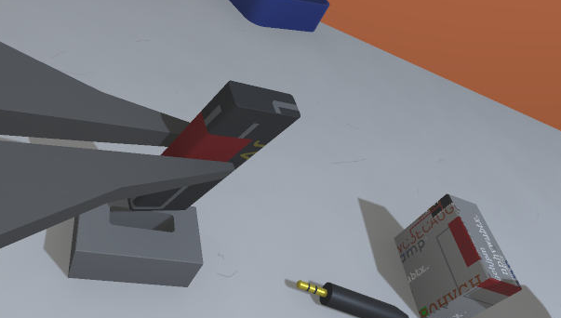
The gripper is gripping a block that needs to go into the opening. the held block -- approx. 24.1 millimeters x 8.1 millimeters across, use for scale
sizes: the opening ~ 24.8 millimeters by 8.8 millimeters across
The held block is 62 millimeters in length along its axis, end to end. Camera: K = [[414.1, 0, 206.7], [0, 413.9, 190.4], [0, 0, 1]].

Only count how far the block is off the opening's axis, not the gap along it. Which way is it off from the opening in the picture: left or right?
Right

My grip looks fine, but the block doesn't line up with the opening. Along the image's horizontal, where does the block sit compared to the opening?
To the right of it.

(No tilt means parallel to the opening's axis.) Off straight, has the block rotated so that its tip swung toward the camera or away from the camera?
Away from the camera

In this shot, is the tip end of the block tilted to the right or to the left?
It's tilted to the left.

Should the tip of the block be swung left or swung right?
It should be swung right.

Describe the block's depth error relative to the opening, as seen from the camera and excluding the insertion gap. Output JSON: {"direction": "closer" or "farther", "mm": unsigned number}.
{"direction": "farther", "mm": 4.2}

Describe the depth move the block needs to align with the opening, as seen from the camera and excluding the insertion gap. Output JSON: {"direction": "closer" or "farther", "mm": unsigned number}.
{"direction": "closer", "mm": 4.2}

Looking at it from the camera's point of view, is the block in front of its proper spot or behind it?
behind

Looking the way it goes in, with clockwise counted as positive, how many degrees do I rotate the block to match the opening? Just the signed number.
+16.0

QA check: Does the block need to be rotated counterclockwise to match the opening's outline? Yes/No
No
